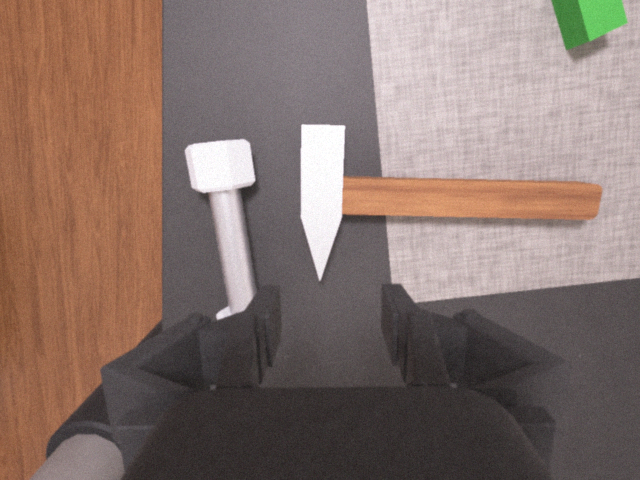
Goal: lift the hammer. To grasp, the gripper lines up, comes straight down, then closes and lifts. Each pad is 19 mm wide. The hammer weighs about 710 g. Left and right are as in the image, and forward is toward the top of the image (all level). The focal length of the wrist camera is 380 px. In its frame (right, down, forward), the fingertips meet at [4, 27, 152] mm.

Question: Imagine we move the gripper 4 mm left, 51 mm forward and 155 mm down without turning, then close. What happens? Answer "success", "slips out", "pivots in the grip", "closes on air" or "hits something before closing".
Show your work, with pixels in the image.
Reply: Open fingertips: [298, 160] and [350, 158]
Their height above the table: 14 mm
Way in: clear.
The fingers overlap it by 16 mm from their tips.
Width at the pads: 30 mm
Once gripped, the pads press on it head-on.
Weight: about 710 g
Center of mass: [336, 190], 26 mm horizontally from the middle of where it's gripped
The pads can hold that.
Answer: success
